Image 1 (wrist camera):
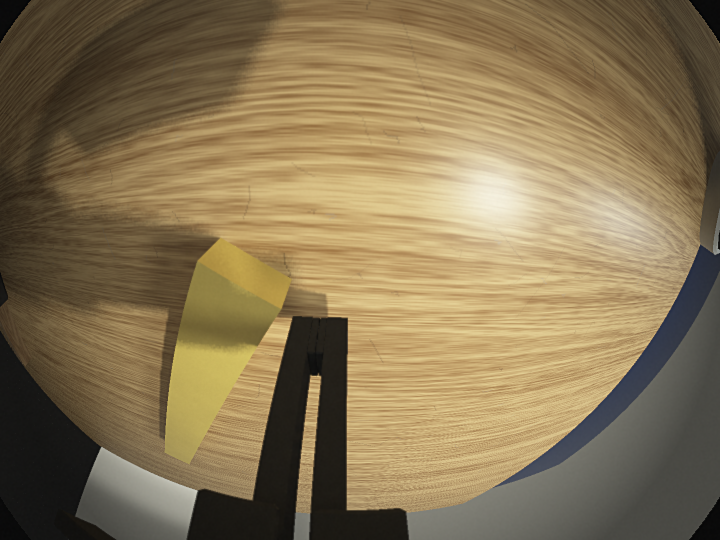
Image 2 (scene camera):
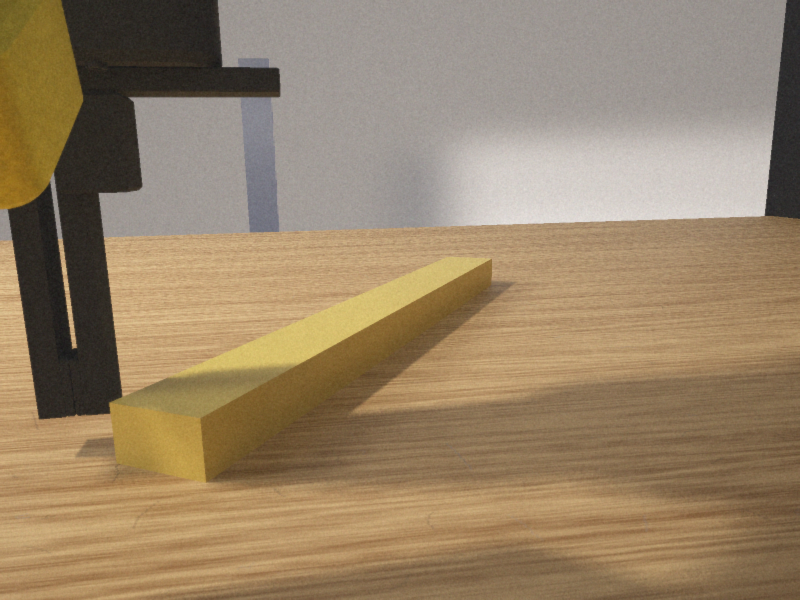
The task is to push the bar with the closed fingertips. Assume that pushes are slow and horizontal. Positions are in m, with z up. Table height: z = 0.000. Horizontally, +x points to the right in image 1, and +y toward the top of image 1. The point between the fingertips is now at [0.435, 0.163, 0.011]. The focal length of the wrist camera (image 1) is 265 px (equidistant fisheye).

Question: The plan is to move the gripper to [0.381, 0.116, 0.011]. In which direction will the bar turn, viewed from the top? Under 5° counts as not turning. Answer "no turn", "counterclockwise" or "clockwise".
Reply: no turn
